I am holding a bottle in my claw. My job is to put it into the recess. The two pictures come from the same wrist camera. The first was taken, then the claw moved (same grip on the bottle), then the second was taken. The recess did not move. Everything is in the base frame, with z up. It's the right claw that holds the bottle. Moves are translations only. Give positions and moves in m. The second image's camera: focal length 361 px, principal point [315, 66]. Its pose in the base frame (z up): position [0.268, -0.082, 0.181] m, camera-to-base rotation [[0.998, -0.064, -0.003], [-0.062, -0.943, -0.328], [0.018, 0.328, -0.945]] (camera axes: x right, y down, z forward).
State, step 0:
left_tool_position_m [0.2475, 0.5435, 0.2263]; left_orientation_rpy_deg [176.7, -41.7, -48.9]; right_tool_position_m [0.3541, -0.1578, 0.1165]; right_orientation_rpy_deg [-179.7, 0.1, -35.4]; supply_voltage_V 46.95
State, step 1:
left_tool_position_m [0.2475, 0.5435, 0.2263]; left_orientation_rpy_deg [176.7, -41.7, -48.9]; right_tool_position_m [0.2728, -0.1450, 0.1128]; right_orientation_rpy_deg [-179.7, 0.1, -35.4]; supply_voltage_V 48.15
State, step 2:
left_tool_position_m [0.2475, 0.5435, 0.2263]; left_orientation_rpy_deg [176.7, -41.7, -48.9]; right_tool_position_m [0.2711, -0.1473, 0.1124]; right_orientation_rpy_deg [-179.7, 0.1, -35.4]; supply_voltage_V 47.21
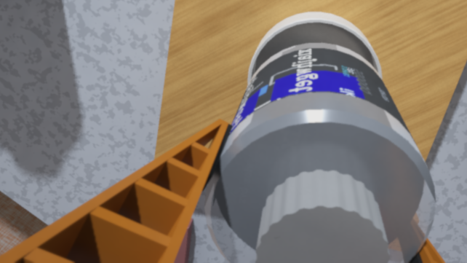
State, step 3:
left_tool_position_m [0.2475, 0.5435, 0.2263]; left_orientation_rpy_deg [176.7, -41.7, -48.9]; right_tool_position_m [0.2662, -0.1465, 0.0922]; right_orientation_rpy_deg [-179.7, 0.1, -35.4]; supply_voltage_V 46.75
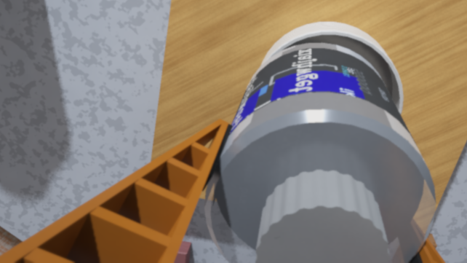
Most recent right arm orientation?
[-179.7, 0.1, -35.4]
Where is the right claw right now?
[0.2662, -0.1465, 0.0922]
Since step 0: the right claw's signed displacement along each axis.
[-0.0879, 0.0113, -0.0243]
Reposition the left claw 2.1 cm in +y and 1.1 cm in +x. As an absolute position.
[0.2585, 0.5645, 0.2263]
